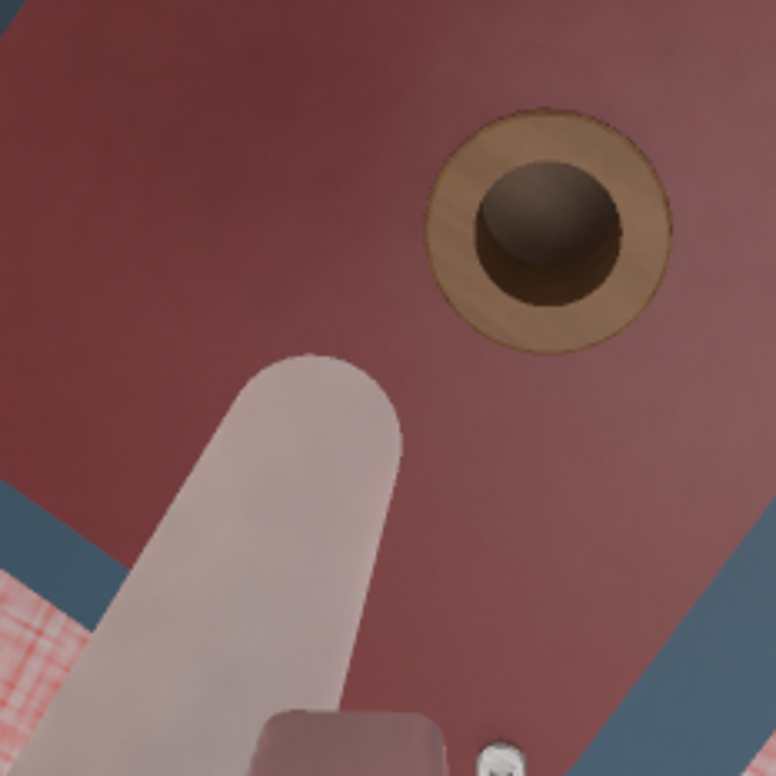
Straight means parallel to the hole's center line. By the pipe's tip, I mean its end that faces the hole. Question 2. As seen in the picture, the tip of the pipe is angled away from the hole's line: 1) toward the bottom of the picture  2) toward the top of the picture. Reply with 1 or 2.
1
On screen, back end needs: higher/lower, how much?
Lower, 2.1°
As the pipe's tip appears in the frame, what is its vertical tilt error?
Tip tilted down
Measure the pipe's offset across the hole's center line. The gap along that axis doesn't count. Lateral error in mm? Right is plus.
-16 mm
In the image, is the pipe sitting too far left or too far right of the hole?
Left
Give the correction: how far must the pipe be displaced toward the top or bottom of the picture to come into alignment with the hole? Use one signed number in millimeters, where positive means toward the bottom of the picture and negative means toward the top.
-6 mm
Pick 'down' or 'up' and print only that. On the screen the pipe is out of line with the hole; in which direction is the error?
down
